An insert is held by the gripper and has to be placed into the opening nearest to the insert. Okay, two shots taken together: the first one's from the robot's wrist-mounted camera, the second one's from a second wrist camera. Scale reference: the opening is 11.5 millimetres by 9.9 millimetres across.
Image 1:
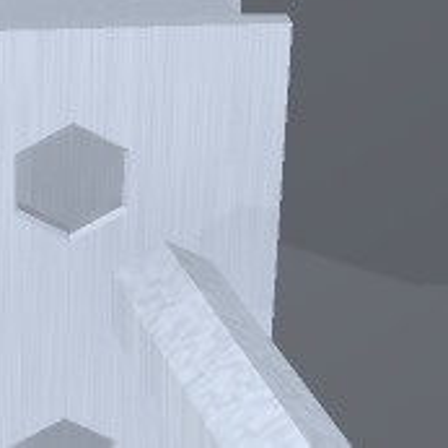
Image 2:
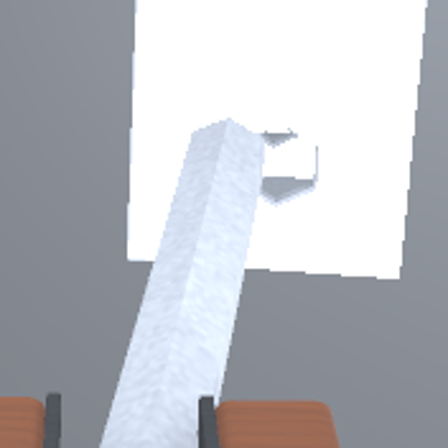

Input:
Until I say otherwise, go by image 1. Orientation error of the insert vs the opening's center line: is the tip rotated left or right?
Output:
left

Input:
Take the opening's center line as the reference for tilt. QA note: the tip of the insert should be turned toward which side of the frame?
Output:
Right

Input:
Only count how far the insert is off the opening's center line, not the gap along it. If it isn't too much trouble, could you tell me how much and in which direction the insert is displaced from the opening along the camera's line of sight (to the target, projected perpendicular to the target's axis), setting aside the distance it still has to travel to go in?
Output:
7.8 mm away from the camera

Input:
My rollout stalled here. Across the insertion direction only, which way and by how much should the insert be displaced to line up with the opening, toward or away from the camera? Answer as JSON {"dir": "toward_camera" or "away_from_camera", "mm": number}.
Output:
{"dir": "toward_camera", "mm": 7.8}

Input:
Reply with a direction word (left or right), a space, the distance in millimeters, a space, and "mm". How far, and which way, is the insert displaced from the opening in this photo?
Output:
right 4.8 mm

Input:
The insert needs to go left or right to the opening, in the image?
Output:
Left

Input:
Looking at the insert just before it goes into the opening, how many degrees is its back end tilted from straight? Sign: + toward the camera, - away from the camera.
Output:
+5°

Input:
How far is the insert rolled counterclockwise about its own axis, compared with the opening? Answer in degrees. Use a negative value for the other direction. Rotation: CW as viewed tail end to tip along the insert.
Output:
+1
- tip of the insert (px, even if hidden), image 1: [159, 291]
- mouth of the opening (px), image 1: [72, 182]
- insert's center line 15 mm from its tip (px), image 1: [214, 373]
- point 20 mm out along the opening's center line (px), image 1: [106, 307]
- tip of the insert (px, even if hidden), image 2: [228, 150]
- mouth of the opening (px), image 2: [278, 166]
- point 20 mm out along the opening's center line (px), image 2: [280, 238]
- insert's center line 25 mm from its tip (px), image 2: [199, 269]
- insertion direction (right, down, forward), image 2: [0.10, -0.31, 0.95]
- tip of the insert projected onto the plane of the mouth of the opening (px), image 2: [229, 121]
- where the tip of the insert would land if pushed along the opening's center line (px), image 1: [142, 237]

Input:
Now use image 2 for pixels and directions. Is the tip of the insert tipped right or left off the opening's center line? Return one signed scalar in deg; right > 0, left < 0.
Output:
+7

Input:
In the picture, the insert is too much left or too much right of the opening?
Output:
Too much left

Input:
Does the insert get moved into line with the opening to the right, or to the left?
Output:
right

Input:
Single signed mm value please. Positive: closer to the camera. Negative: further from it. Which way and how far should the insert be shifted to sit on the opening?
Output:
-6.5
